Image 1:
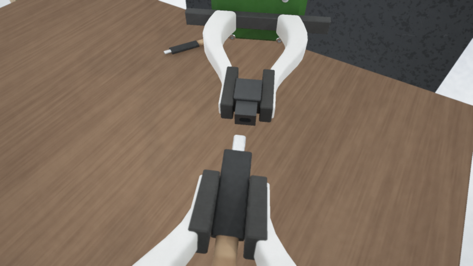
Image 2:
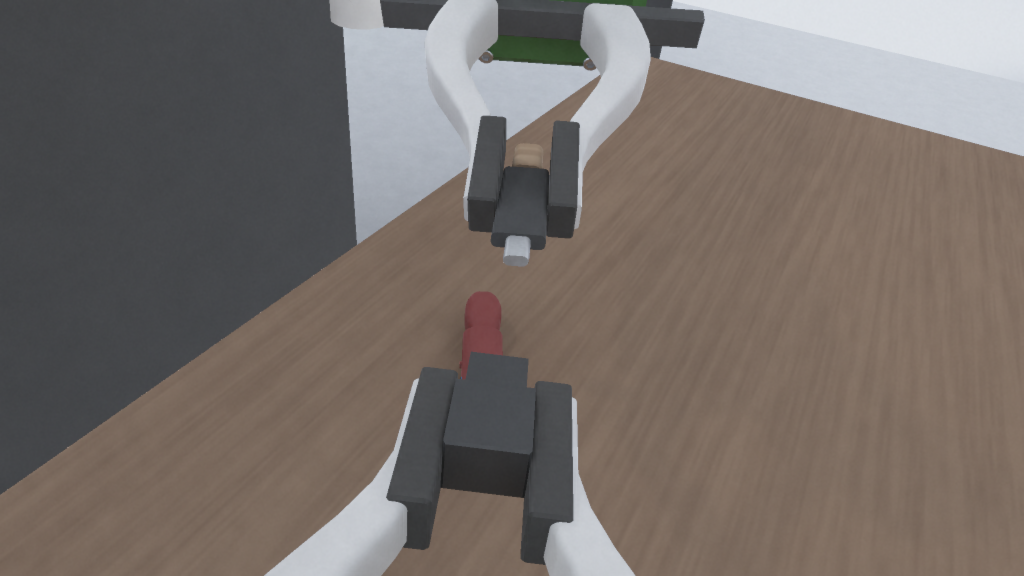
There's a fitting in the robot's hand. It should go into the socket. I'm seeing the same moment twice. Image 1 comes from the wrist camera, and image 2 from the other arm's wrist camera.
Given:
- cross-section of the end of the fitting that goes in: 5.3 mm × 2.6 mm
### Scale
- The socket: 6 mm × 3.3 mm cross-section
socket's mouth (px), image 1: (245, 120)
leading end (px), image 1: (239, 136)
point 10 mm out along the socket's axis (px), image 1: (243, 136)
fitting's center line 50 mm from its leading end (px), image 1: (224, 258)
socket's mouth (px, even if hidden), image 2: (497, 371)
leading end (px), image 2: (515, 260)
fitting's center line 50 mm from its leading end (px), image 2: (527, 163)
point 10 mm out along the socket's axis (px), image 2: (502, 338)
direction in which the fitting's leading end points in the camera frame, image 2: [-0.07, 0.55, -0.83]
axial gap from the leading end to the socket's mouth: 19.4 mm
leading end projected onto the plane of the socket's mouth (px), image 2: (509, 317)
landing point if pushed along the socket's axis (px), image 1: (244, 103)

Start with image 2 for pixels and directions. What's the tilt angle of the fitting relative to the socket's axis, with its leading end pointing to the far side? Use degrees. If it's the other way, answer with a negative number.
0

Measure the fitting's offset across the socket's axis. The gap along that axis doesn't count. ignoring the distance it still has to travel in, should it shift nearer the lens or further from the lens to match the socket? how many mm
further from the lens, 12.8 mm

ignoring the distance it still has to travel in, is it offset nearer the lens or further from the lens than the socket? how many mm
nearer the lens, 12.8 mm

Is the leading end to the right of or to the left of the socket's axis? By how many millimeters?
right, 0.8 mm

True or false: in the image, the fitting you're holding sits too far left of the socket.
False

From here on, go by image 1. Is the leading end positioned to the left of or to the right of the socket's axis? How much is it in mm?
left, 1.5 mm

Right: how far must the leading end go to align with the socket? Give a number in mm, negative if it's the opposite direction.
1.5
